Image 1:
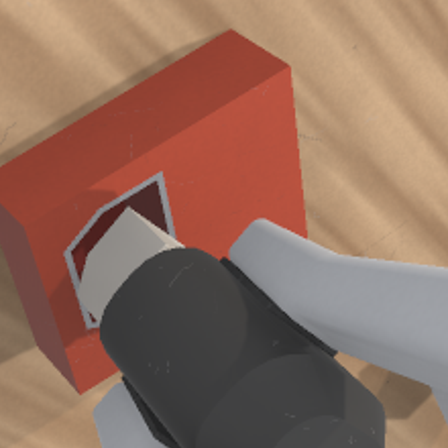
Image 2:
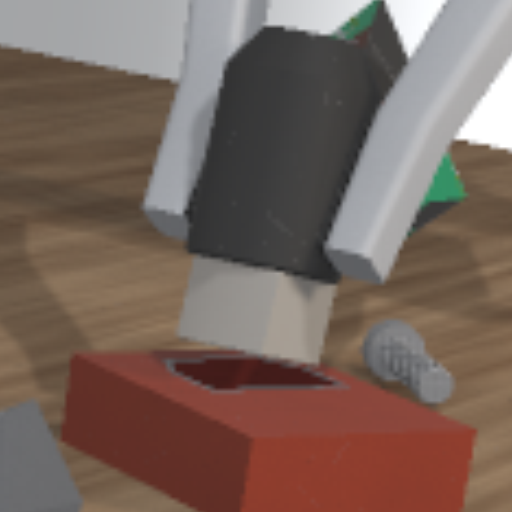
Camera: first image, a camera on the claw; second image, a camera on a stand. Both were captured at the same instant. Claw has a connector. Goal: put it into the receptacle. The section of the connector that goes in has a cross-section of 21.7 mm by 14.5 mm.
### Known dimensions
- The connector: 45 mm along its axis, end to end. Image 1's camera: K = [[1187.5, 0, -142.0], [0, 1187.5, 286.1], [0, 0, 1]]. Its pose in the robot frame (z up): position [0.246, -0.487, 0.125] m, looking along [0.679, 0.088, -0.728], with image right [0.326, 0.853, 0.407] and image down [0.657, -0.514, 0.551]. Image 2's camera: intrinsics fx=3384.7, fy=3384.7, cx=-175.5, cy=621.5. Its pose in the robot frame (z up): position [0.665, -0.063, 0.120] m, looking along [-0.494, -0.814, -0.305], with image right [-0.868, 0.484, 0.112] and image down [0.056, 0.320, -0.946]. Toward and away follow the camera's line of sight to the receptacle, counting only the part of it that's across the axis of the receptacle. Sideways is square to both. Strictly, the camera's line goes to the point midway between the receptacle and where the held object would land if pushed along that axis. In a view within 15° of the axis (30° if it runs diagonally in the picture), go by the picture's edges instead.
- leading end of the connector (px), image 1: [144, 279]
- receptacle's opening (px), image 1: [125, 261]
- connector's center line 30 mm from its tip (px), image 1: [252, 396]
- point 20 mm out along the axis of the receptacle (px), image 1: [211, 341]
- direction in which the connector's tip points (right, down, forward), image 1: [-0.24, -0.48, 0.84]
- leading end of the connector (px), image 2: [243, 351]
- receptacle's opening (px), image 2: [246, 373]
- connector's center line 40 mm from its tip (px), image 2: [306, 71]
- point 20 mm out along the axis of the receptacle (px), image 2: [267, 235]
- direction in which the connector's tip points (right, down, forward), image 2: [-0.21, 0.97, 0.12]
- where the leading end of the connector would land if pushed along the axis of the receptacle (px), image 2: [239, 374]
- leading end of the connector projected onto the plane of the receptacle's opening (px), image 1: [130, 266]
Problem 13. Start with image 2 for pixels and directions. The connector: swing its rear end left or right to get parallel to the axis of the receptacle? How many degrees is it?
left, 4°
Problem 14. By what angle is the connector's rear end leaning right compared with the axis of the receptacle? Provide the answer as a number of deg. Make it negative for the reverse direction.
4
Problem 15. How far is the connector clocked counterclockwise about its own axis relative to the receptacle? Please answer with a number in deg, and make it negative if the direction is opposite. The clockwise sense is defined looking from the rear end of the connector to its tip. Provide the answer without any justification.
29
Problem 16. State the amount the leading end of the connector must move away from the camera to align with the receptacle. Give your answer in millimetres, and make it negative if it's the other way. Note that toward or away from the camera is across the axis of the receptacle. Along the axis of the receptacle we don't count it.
1
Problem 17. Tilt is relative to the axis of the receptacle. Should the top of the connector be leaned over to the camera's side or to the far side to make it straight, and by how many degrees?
To the camera's side, 11 degrees.
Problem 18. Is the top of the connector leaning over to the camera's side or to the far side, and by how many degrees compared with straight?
To the far side, 11 degrees.
